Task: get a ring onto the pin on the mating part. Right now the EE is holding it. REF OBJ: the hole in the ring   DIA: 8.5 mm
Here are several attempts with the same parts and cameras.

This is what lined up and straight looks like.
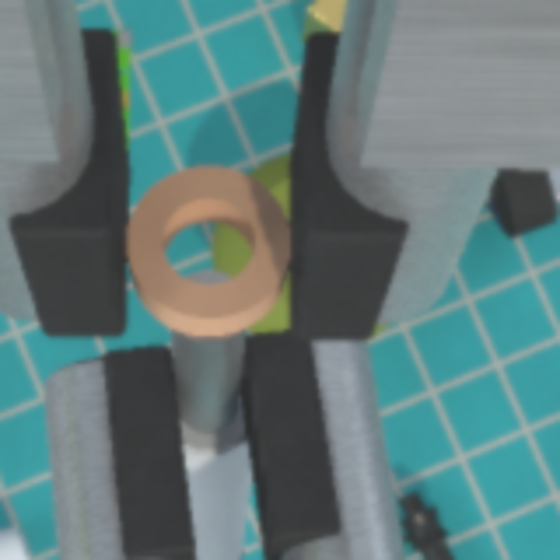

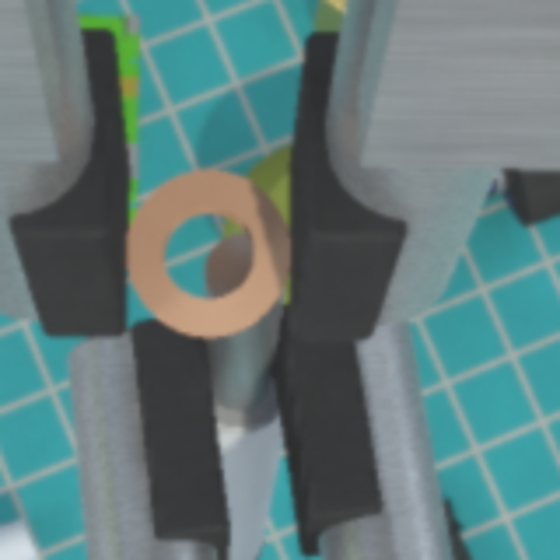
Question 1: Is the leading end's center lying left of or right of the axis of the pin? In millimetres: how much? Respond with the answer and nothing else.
Left, 4 mm
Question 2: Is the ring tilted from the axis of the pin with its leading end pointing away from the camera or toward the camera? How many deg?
Away, 17 degrees
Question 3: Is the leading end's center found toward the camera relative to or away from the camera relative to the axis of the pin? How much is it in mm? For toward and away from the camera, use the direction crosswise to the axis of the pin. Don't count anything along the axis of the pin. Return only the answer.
0 mm
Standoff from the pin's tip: 3 mm

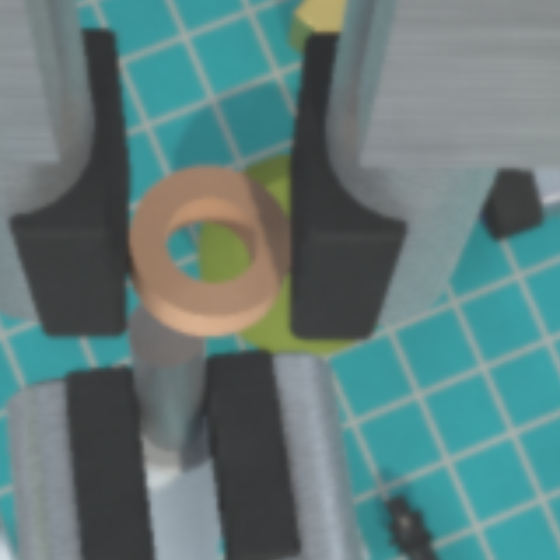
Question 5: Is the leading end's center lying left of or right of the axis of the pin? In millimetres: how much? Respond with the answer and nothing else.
Right, 4 mm
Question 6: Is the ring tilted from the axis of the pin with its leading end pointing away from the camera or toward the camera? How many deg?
Toward, 1 degree
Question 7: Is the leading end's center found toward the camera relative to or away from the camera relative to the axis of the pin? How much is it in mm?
Away, 2 mm
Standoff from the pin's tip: 13 mm

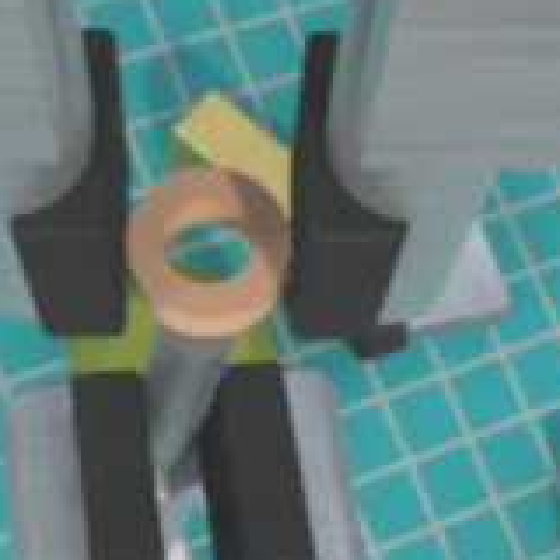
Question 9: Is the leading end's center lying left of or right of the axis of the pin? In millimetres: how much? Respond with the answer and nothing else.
Left, 1 mm
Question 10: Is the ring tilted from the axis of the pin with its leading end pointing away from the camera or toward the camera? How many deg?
Away, 8 degrees
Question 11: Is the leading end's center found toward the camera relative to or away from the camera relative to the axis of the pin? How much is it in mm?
Away, 2 mm
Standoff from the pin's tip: 9 mm

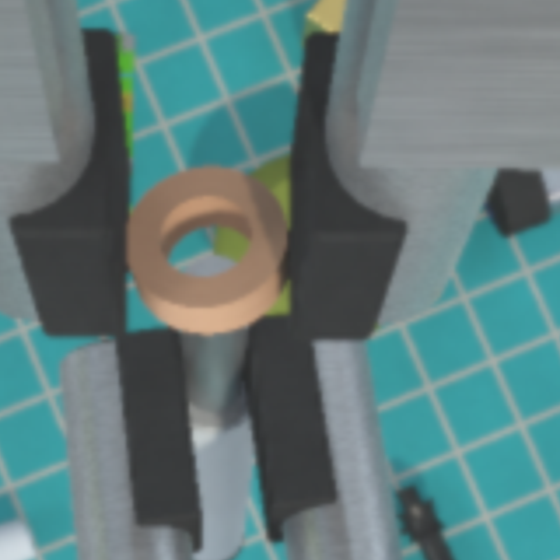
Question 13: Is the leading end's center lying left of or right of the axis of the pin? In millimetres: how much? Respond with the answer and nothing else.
0 mm
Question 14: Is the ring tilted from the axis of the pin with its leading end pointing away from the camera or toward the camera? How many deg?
Toward, 8 degrees
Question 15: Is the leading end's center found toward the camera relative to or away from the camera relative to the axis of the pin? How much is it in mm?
Toward, 6 mm
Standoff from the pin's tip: 22 mm

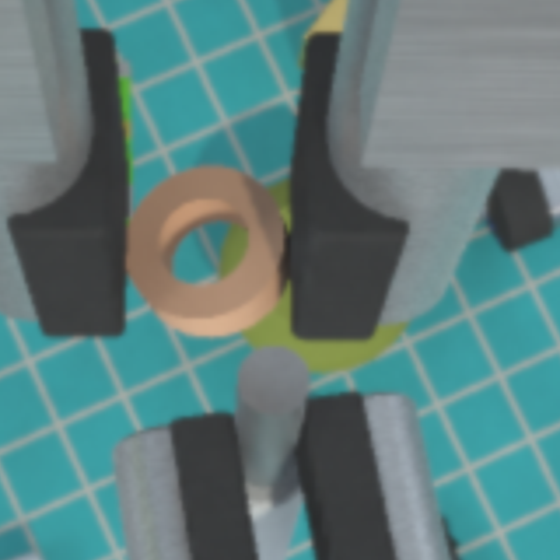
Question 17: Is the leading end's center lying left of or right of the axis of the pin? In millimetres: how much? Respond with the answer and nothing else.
Left, 7 mm
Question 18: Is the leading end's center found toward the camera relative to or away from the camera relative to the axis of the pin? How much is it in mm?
Away, 3 mm
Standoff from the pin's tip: 25 mm

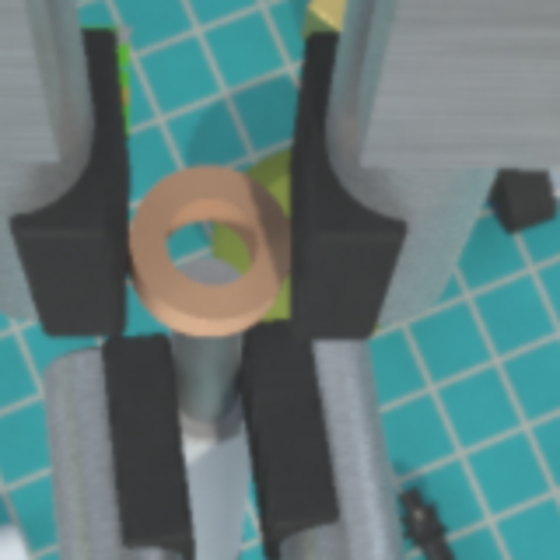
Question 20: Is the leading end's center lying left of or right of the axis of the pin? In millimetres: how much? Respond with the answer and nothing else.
0 mm
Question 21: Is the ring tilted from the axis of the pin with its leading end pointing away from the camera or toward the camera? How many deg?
Away, 1 degree
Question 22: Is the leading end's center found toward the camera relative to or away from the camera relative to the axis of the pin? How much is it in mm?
Toward, 1 mm
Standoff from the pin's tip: 12 mm

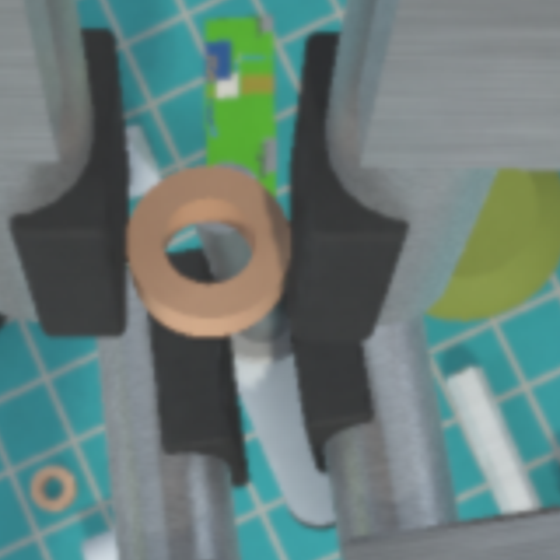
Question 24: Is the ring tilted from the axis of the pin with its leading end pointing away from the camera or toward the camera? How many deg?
Away, 3 degrees
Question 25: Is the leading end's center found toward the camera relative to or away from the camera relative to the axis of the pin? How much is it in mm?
Toward, 12 mm
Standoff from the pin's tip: 12 mm
